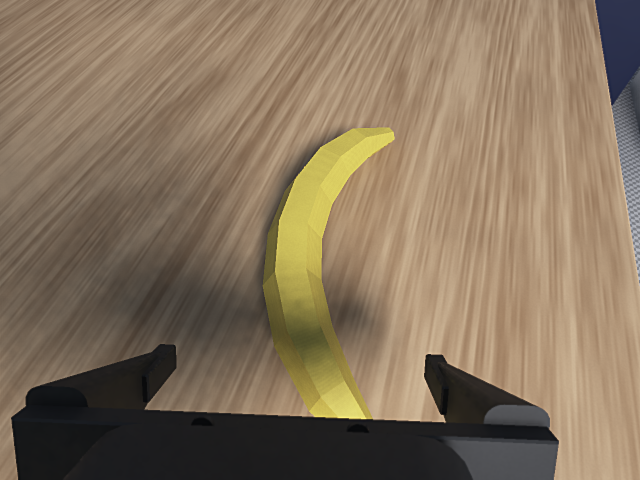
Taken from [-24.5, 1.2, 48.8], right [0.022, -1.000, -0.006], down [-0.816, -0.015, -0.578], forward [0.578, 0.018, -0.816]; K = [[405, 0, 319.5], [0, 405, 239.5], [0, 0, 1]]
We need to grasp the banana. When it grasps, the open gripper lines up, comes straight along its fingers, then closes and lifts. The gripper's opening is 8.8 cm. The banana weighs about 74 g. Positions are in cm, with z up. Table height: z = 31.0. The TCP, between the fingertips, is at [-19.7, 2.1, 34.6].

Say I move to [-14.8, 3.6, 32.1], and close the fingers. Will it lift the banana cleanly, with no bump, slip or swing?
Yes

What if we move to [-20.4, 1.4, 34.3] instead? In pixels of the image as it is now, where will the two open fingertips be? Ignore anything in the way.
[195, 379] and [446, 389]
